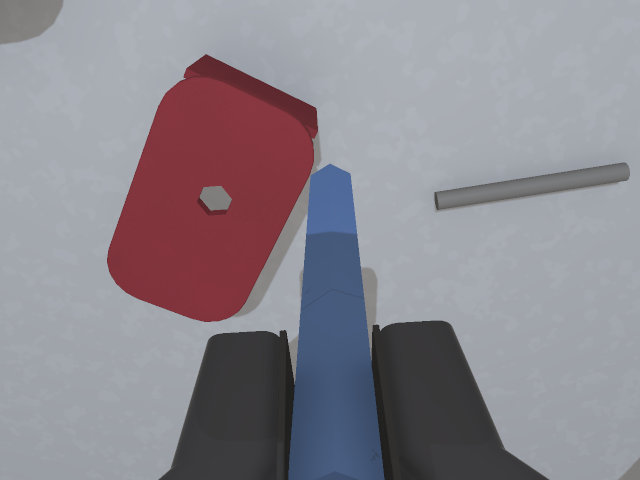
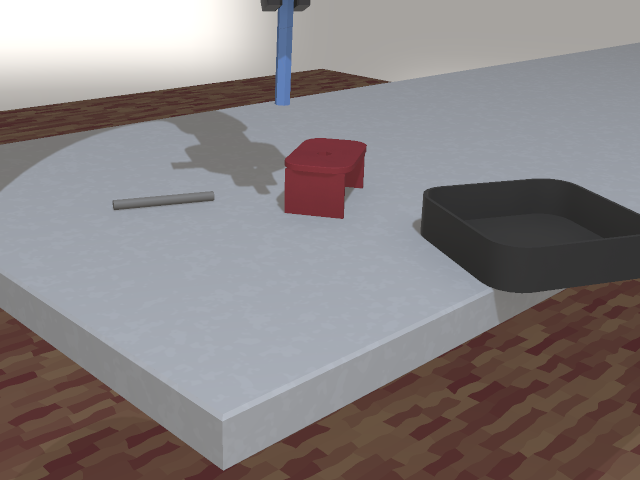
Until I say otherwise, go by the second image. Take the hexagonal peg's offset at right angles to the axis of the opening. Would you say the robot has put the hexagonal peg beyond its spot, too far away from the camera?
No
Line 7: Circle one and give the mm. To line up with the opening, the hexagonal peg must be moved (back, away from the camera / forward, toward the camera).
Back, away from the camera, 29.1 mm
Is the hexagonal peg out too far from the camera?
No
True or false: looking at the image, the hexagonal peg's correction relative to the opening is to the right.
True
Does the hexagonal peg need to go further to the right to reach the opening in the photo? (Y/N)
Y
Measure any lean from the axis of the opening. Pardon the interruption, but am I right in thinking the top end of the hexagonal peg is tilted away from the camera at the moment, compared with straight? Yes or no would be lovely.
Yes
